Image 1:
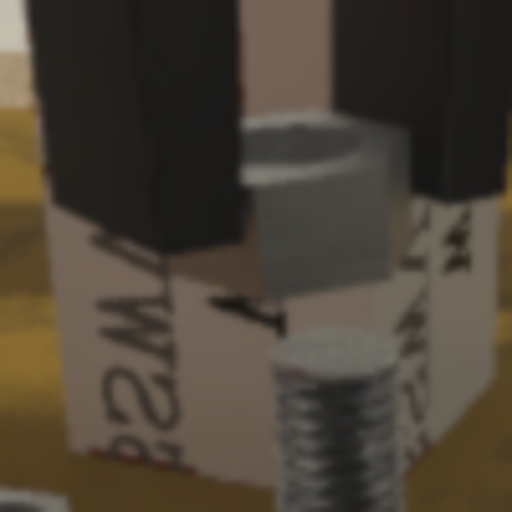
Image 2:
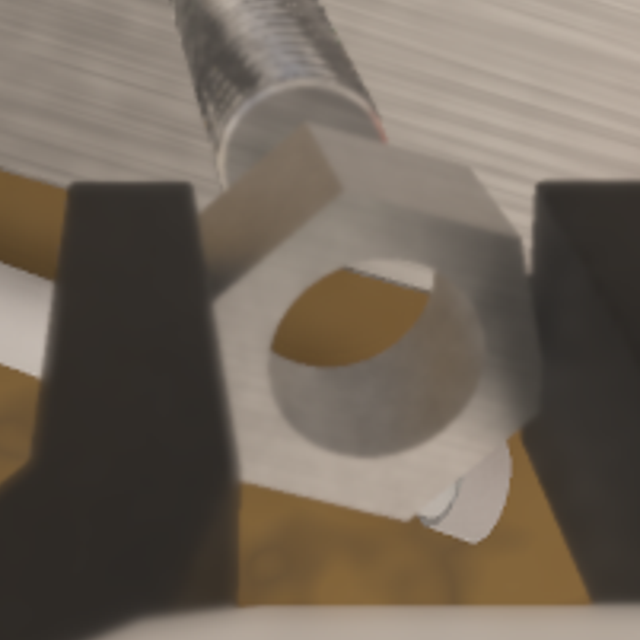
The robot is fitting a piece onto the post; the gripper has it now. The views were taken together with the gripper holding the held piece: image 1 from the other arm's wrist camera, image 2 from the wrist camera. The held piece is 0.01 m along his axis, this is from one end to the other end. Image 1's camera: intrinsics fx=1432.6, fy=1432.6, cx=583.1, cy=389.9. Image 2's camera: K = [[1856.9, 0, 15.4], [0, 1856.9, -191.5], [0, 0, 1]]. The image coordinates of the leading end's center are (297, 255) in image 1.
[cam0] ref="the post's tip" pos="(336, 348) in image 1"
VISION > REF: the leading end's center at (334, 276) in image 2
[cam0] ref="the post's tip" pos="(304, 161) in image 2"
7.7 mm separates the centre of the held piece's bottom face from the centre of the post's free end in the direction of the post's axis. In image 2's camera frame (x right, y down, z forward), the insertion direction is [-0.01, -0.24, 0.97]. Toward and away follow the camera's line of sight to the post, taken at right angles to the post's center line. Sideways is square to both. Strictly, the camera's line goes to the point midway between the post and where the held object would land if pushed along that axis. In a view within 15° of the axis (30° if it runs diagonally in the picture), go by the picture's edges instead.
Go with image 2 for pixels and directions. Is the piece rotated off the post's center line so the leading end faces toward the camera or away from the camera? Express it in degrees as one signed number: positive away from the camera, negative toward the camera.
-1
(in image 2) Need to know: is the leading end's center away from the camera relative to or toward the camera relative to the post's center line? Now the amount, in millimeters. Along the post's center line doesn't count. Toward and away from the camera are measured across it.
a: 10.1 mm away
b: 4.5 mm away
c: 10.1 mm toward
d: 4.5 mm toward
b
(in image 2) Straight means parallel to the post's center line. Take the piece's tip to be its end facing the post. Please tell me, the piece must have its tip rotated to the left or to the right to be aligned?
To the right.
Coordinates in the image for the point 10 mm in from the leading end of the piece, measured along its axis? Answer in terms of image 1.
(287, 146)
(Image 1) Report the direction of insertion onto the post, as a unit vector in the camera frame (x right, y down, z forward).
[-0.05, 0.91, 0.40]
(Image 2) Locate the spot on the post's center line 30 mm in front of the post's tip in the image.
(397, 405)
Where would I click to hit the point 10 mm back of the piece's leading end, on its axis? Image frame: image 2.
(375, 358)
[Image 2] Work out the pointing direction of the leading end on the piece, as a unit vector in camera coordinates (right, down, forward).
[-0.07, -0.24, 0.97]
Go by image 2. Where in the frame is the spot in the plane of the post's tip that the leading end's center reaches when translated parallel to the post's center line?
(314, 221)
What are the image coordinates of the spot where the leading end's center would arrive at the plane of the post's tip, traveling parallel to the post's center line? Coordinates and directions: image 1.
(299, 336)
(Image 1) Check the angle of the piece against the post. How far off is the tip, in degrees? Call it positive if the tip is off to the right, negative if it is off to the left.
+3°
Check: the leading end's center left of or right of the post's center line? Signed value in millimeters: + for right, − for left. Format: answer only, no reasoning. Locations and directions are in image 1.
-3.2
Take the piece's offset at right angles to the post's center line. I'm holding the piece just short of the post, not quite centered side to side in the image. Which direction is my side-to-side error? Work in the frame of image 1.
Leftward.
